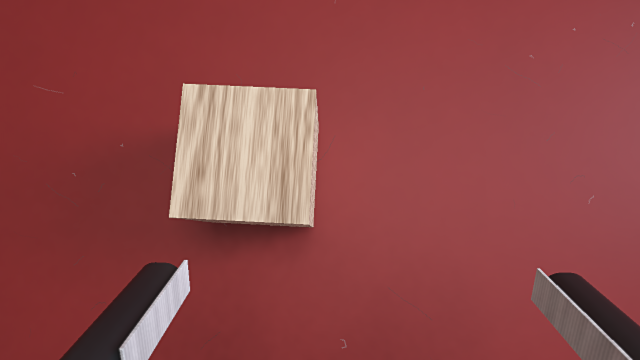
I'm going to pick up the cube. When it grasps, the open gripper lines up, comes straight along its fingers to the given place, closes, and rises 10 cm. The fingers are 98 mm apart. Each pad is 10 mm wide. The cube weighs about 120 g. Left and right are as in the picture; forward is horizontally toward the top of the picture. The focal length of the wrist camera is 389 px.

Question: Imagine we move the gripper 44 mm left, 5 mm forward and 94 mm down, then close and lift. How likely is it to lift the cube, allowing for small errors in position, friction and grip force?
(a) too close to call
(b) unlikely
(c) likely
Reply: b

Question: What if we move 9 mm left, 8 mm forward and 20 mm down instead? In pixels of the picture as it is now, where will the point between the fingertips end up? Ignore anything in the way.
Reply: [328, 249]

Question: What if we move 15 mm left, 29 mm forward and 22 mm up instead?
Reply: [301, 164]
